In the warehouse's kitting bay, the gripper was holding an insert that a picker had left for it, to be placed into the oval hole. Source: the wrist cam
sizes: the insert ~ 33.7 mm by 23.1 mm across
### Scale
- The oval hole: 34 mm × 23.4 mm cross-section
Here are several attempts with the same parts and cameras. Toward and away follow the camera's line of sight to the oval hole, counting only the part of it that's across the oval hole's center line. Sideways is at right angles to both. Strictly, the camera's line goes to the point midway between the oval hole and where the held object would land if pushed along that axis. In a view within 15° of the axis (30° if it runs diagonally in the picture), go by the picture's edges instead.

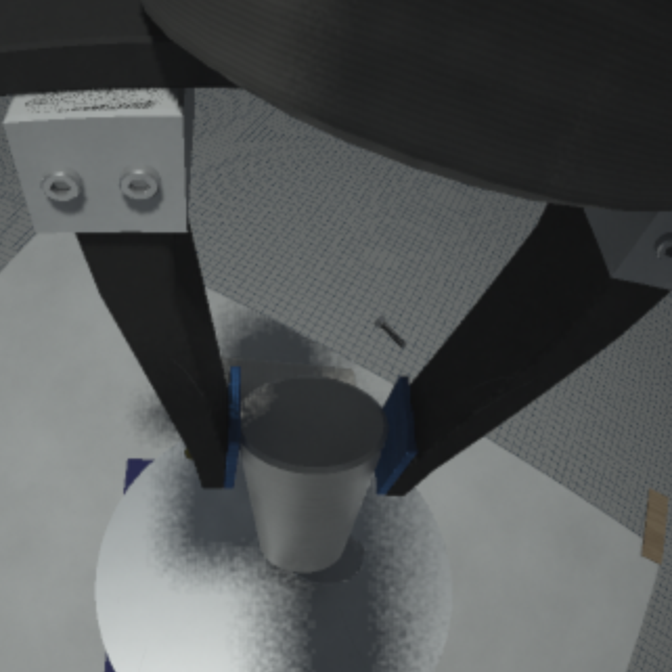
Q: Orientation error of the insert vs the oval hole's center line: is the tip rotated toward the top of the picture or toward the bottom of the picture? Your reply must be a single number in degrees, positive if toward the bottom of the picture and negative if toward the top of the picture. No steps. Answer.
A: -3
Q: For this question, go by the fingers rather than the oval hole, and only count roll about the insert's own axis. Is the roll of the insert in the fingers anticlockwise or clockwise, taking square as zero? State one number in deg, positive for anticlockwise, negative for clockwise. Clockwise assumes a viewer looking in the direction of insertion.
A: -4
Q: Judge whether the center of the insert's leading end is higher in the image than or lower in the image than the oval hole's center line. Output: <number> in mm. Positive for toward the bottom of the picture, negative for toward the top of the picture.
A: -1
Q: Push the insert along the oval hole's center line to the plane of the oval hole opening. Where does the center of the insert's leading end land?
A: (296, 553)

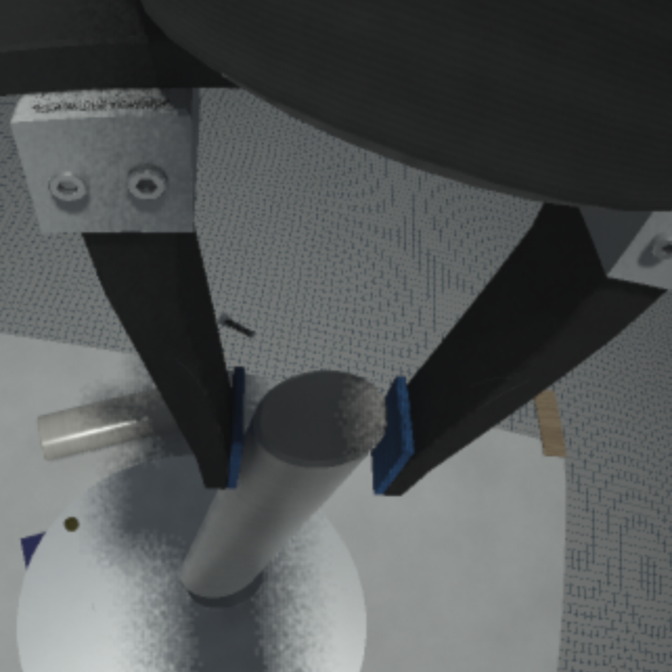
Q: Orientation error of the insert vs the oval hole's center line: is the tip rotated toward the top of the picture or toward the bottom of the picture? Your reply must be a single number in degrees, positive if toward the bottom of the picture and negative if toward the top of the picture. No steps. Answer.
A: 2
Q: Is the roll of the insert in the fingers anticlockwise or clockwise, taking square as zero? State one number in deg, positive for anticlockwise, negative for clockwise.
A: 26
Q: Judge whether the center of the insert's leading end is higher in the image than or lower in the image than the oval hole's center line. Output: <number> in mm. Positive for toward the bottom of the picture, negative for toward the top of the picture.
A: 1
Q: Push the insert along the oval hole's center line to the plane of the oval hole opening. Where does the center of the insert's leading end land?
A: (218, 582)

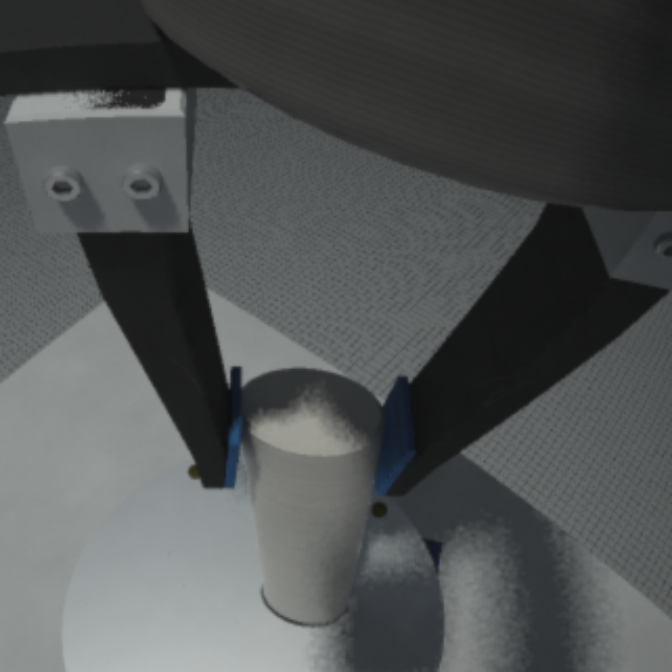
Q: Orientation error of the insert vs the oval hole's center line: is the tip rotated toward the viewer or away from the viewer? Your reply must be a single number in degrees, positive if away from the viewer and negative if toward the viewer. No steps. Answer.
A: 0
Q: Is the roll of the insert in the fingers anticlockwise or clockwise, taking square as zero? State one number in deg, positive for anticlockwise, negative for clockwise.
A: -15
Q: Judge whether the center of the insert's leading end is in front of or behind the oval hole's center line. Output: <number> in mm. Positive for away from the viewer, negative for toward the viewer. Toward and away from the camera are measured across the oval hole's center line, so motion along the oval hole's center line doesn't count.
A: 0
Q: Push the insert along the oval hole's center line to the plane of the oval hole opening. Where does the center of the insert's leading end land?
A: (305, 595)

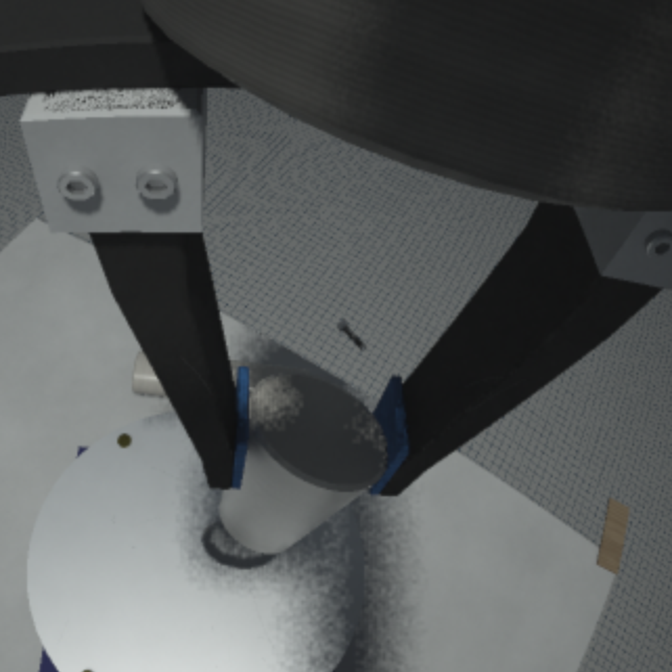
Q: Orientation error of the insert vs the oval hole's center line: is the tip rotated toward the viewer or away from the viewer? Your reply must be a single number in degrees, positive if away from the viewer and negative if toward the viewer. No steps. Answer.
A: 8
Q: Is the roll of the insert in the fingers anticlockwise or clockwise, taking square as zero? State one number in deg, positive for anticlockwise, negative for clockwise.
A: -32
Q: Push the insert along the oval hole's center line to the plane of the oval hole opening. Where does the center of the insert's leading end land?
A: (251, 541)

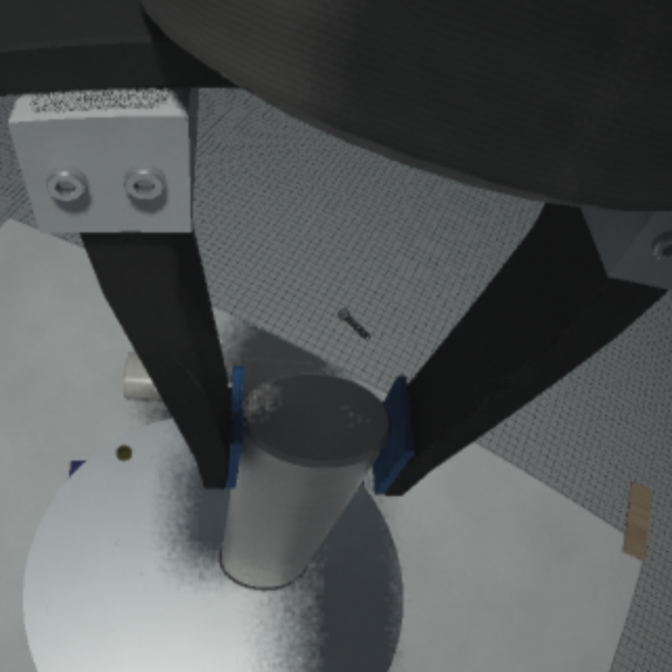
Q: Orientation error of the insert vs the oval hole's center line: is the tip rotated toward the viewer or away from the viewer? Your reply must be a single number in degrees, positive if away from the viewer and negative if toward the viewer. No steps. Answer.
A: 0
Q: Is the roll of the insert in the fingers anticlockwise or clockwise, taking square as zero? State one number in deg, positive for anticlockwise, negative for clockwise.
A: 0
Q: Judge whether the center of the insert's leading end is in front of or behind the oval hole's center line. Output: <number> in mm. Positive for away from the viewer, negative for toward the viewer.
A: 0
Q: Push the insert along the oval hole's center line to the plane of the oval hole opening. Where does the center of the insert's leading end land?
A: (263, 559)

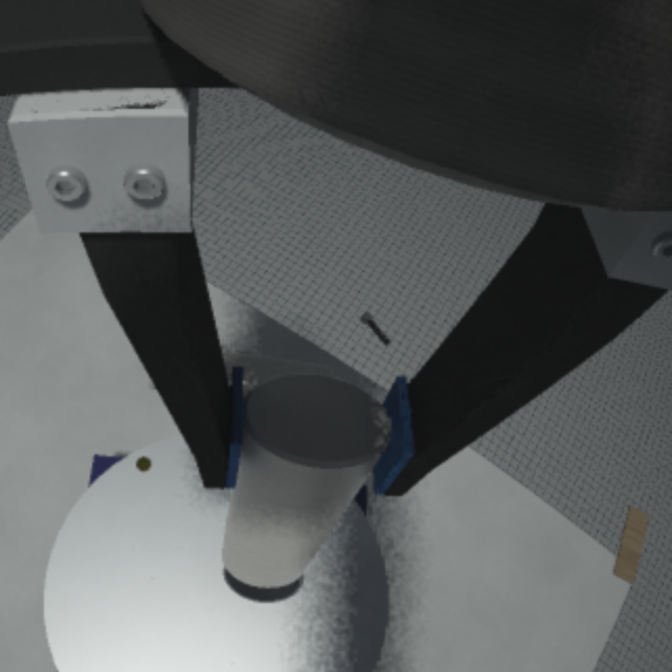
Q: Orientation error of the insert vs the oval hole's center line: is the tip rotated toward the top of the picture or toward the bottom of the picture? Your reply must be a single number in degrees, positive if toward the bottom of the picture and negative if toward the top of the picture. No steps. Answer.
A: 5
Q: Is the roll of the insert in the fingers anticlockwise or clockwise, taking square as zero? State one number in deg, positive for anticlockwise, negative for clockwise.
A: -6
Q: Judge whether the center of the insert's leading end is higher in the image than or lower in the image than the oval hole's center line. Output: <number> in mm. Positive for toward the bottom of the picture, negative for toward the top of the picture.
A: -2
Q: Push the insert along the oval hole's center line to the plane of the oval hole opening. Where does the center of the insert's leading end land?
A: (258, 569)

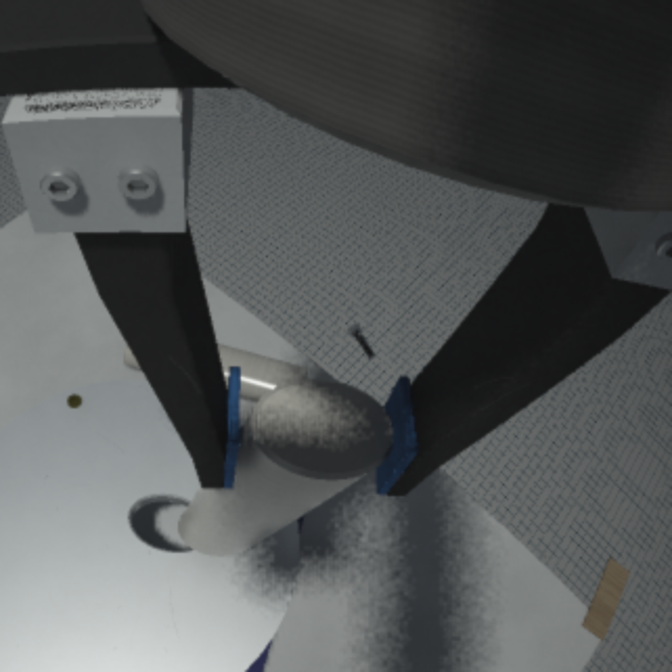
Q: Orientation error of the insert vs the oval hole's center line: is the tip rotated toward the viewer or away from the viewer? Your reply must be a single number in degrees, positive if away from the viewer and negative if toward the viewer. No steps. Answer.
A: 7
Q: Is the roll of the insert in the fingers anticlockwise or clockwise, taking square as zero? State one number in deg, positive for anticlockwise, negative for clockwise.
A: 4
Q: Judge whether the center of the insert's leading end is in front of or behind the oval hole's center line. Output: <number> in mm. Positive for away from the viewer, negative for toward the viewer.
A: -7
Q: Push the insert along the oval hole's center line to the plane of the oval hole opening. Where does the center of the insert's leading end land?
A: (218, 537)

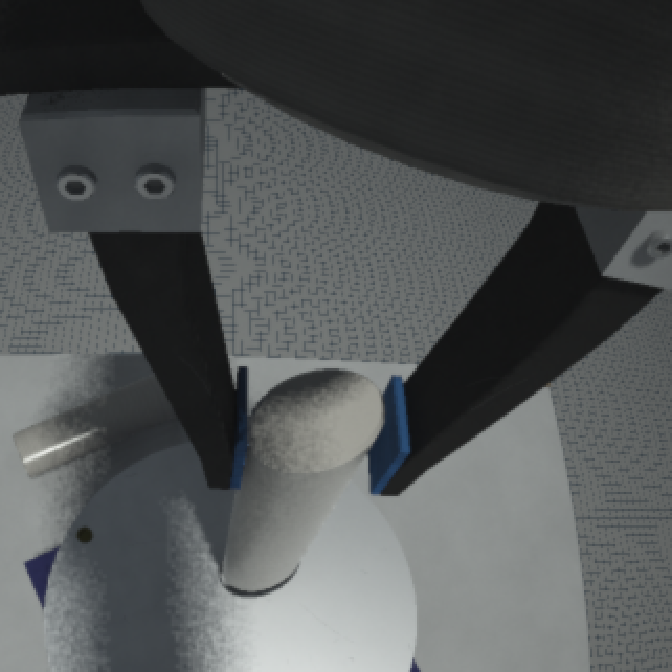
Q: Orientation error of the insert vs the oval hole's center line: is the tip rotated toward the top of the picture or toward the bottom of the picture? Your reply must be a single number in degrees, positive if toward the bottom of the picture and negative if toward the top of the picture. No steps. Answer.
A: 0
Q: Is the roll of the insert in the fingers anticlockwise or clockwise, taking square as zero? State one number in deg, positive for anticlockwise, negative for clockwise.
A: 29
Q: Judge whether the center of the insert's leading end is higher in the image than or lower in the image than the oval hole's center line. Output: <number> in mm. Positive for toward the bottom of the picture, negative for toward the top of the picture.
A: 0
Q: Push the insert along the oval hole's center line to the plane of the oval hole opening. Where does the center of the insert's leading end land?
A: (260, 564)
